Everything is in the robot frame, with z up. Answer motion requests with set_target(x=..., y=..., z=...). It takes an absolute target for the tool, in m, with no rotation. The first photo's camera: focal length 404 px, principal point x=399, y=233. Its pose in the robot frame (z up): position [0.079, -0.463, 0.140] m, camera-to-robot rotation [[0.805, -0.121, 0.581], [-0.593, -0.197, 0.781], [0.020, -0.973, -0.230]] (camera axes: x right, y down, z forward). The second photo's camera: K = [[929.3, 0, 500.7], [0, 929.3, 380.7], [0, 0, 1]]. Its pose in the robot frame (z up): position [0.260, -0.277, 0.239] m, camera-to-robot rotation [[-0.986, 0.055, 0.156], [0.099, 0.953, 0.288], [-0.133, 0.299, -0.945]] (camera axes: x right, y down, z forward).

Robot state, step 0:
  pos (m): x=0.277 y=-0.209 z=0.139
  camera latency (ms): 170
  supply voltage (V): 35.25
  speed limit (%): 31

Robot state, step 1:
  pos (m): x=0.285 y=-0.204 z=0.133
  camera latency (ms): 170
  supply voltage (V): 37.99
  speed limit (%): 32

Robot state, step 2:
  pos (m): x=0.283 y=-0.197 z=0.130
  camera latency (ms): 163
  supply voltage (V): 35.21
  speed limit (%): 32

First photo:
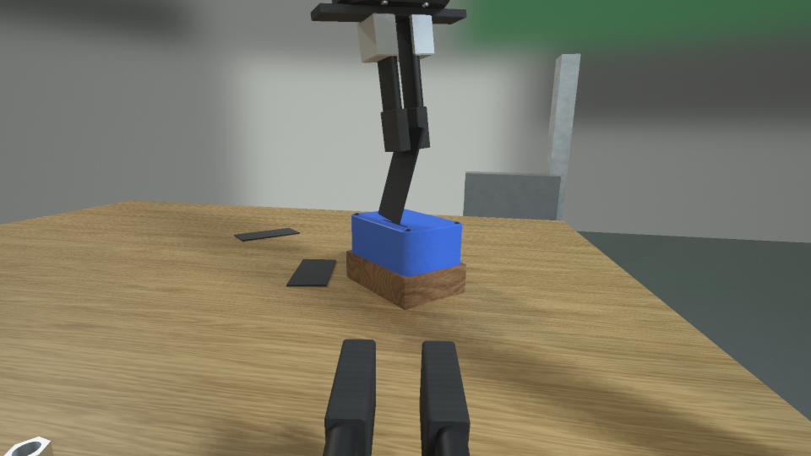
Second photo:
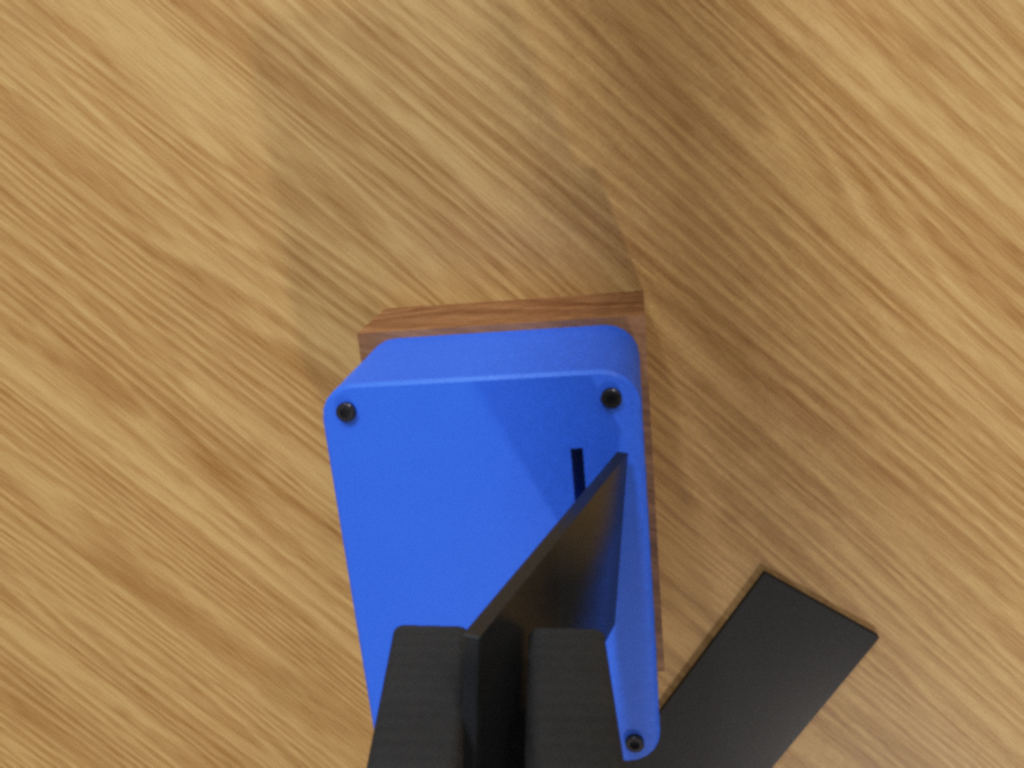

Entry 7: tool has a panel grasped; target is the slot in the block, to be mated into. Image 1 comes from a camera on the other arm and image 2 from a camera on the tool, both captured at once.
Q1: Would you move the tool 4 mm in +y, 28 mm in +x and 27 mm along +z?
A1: set_target(x=0.311, y=-0.193, z=0.157)

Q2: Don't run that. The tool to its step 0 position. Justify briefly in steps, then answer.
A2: Now at x=0.283 y=-0.197 z=0.130
Move by x=-0.006 y=-0.012 z=0.009
x: 0.283 - 0.006 = 0.277
y: -0.197 - 0.012 = -0.209
z: 0.130 + 0.009 = 0.139
Final answer: set_target(x=0.277, y=-0.209, z=0.139)
